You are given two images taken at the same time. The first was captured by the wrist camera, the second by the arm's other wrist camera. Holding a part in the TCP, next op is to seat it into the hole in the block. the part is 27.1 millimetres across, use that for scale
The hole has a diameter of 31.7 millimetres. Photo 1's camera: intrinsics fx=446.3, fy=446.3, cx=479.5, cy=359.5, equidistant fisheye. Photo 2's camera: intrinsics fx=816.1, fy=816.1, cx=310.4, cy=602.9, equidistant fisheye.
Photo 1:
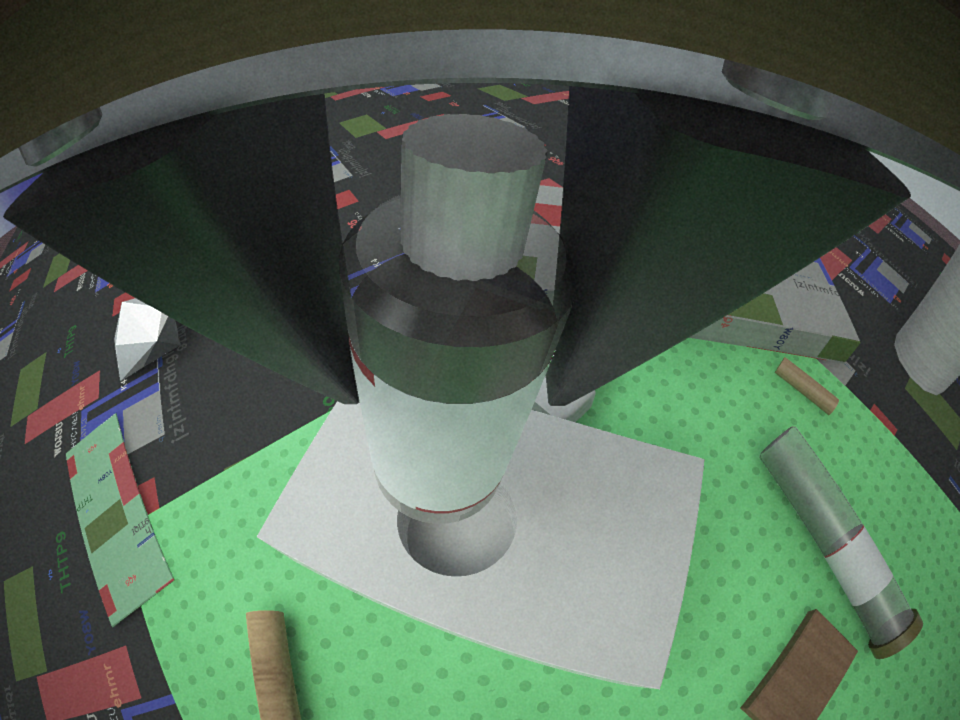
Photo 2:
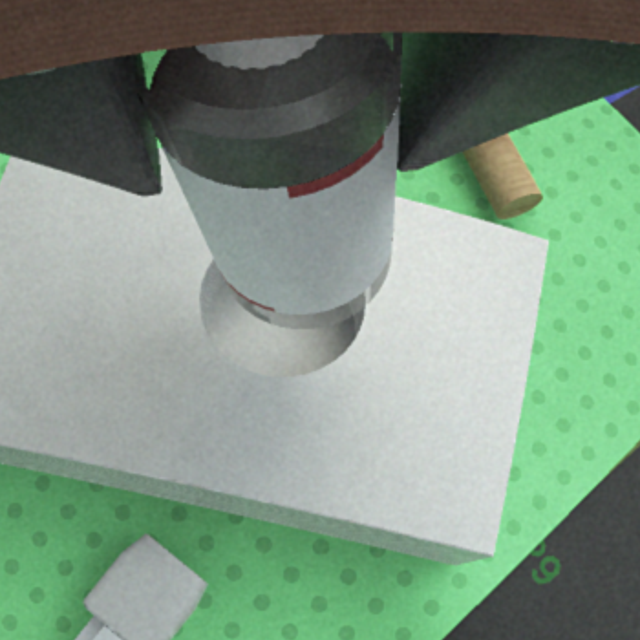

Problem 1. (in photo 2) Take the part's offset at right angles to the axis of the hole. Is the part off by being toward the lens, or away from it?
Toward the lens, 3 mm.

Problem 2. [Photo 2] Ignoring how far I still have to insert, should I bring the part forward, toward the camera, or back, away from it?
I should bring it back.

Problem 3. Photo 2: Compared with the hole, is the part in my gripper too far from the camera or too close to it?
It's too close to the camera.

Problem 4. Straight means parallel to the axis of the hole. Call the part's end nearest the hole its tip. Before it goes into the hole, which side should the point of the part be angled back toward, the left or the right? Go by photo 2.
It should be angled back toward the left.

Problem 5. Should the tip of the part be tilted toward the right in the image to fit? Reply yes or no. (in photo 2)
no

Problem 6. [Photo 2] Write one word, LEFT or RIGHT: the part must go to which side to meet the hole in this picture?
LEFT

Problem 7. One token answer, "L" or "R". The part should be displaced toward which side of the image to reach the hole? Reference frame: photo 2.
L

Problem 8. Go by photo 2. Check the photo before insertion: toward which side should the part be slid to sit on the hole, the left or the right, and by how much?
The left, 3 mm

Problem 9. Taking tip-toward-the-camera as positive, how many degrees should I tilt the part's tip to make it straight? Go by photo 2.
2 degrees

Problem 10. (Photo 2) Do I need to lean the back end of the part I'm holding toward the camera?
No.

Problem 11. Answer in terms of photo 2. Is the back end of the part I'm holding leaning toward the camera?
Yes.
